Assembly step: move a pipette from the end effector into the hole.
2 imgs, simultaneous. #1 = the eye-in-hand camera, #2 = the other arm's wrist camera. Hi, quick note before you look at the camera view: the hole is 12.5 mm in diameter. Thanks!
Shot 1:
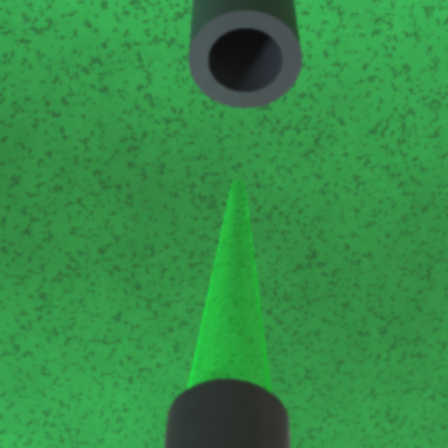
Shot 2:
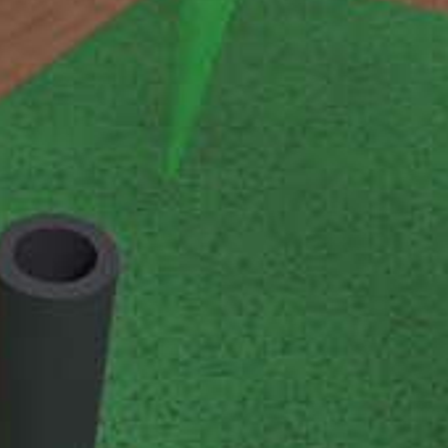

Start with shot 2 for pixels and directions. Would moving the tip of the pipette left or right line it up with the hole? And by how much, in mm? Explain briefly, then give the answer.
Tip at (167, 174), hole at (55, 254)
Gap along the axis ≈ 7.0 mm
Pushed straight in, it lands at (162, 208)
Its miss has a component of 100.1 px right
Scale that way ≈ 6.57 px/mm
Offset = 100.1 / 6.57 = 15.2 mm
Final answer: 15.2 mm left

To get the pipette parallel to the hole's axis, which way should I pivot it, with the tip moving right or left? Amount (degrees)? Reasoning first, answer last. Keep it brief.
Tip at (167, 174)
20 mm back along its center line: (187, 70)
If it were straight, that would be at (184, 68)
The difference has a component of 3.4 px right
At about 6.9 px/mm, that's 3.4 / 6.9 = 0.5 mm
Its rear end leans asin(0.5 / 20) = 1° that way, so its tip points left
Final answer: 1 deg right

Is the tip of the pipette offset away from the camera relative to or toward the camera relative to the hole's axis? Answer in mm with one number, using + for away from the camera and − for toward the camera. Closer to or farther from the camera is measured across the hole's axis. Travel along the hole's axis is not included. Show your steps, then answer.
Shot 2: tip at (167, 174), hole at (55, 254)
Shot 1: tip at (238, 186), hole at (245, 60)
Let g be the gap along the axis, d the offset away from shot 2's camera, and s the offset to the right in shot 2
s ≈ 15.2 mm
In shot 2 it looks 14.0 mm out along the axis: 0.74 g + 0.67 d - 0.03 s = 14.0
In shot 1 it looks -1.9 mm across the axis (right is positive): 0.67 d - 0.74 s = -1.9
Solving: g = 6.9 mm, d = 14.0 mm
Final answer: 14.0
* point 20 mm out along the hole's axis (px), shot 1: (247, 130)
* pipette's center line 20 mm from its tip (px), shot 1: (234, 270)
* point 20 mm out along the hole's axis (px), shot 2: (65, 149)
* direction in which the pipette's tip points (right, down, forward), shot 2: [-0.23, 0.71, 0.67]
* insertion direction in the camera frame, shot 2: [-0.21, 0.73, 0.65]
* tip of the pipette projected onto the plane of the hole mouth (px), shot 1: (237, 161)
